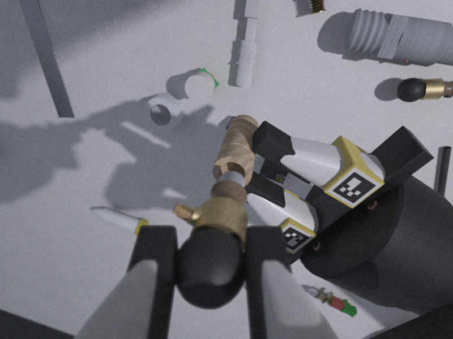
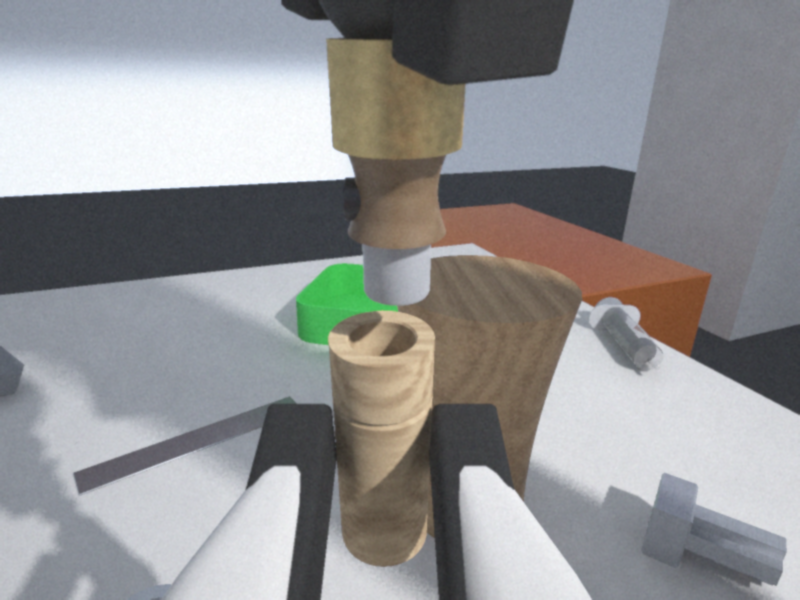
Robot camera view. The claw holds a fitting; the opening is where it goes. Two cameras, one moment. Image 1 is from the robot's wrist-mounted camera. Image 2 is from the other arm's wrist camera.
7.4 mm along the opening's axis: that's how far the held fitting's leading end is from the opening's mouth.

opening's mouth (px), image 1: x=232, y=173
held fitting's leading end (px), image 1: x=232, y=180
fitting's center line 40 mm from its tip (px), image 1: x=209, y=270
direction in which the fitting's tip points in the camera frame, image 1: [0.17, -0.54, 0.83]
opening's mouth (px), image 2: x=381, y=336
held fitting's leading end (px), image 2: x=396, y=290
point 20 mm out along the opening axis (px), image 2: x=379, y=202
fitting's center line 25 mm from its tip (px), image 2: x=397, y=98
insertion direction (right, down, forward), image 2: [0.00, 0.88, 0.47]
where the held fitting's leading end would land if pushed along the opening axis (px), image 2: x=396, y=336
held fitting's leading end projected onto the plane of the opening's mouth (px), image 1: x=235, y=169
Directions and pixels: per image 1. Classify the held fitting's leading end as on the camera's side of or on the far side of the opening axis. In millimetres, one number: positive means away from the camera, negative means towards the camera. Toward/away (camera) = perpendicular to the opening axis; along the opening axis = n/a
-2.0
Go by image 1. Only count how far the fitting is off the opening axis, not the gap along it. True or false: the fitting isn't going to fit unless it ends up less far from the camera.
False
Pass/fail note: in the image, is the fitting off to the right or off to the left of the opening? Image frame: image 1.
Off to the right
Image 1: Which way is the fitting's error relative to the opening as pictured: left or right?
Right
